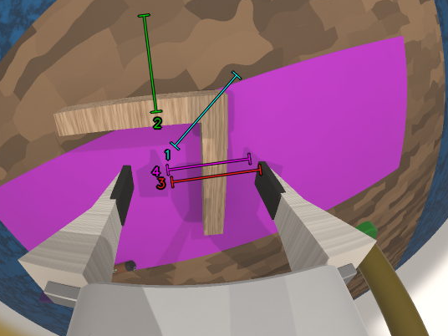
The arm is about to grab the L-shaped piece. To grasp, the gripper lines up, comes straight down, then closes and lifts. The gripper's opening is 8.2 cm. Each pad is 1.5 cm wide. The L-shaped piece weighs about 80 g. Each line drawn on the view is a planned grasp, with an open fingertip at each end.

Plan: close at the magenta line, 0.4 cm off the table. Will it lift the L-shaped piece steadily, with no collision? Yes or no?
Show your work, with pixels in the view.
Open fingertips: [167, 169] and [249, 158]
Way in: clear.
The fingers overlap it by 1.8 cm from their tips.
Width at the pads: 2.2 cm
Once gripped, the pads press on it head-on.
Weight: about 80 g
Center of mass: [176, 147], 4.1 cm horizontally from the middle of where it's gripped
The pads can hold that.
Answer: Yes
